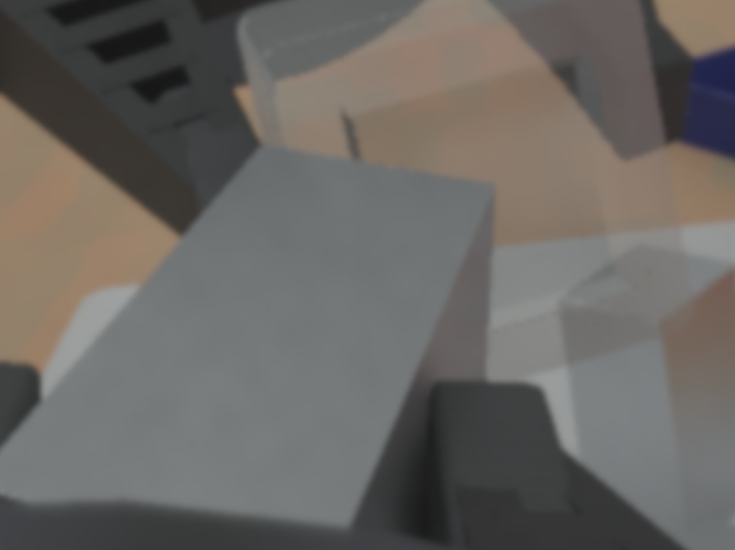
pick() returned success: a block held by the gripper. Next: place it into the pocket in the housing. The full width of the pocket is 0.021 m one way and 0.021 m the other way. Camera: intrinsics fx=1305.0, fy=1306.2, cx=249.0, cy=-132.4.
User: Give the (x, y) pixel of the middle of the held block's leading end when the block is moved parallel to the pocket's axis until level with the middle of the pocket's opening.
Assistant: [356, 242]

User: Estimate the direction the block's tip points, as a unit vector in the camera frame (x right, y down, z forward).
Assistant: [0.36, -0.21, 0.91]

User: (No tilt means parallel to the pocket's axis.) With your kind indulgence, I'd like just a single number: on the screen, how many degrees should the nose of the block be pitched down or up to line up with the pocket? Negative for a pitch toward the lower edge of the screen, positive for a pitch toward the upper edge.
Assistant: -5.5°

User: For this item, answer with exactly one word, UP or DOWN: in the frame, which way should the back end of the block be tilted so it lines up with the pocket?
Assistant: UP

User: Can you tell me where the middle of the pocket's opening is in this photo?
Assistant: [492, 207]

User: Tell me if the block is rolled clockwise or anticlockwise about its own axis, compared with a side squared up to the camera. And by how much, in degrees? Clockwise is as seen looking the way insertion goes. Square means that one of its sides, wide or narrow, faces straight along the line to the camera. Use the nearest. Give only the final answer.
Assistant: 23.7 degrees anticlockwise

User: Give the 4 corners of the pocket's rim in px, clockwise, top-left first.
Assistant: [357, 128], [580, 67], [621, 281], [404, 345]

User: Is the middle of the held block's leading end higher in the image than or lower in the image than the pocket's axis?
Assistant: Lower

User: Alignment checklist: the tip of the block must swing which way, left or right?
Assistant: left

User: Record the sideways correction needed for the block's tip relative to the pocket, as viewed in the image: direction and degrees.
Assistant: Left, 29.4°

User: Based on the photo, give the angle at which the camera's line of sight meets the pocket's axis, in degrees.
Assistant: 28.7

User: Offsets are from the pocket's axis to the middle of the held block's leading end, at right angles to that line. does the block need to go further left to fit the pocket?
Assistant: no

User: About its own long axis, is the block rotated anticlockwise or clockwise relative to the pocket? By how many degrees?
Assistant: 13.6 degrees clockwise

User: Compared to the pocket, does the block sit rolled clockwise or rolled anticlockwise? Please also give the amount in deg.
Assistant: 13.6 degrees clockwise

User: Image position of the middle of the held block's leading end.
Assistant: [372, 271]
